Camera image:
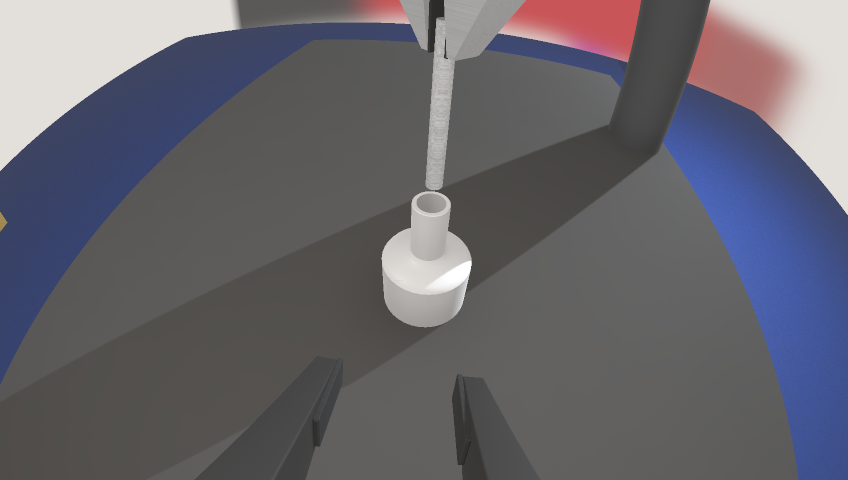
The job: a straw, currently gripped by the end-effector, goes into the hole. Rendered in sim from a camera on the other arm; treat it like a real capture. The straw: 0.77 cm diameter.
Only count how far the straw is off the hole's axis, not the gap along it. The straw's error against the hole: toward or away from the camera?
Toward
